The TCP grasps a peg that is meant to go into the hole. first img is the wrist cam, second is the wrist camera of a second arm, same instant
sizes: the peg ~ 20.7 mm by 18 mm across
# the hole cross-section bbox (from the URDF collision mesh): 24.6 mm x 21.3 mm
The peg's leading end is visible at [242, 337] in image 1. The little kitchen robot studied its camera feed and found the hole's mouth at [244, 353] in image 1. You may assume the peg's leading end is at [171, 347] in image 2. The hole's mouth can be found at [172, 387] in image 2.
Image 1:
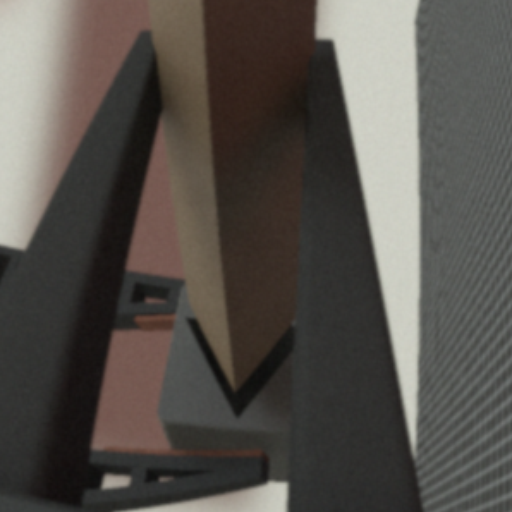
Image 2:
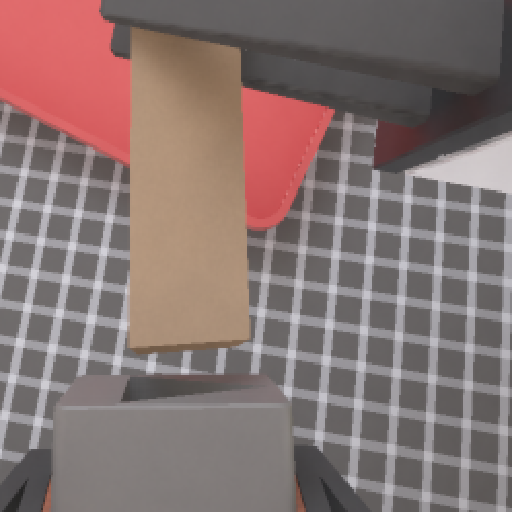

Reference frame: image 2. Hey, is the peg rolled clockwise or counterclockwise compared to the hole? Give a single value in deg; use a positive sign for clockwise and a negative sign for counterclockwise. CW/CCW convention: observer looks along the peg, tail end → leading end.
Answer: 0
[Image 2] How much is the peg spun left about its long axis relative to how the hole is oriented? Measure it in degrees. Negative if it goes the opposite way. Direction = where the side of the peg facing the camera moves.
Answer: 0
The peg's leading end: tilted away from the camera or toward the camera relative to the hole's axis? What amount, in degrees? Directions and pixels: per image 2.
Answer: 0°
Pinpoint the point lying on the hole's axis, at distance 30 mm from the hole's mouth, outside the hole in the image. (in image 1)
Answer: [237, 256]
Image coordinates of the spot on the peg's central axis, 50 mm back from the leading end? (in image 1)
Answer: [228, 126]
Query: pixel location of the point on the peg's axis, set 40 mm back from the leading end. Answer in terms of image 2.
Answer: [169, 91]
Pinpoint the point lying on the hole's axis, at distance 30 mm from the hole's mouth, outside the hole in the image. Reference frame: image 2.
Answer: [171, 185]
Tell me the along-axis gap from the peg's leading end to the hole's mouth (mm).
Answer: 5.6 mm
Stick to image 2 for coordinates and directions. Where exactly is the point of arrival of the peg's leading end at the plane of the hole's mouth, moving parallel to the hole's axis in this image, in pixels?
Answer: [171, 387]
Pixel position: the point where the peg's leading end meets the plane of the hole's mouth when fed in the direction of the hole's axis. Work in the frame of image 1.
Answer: [243, 352]
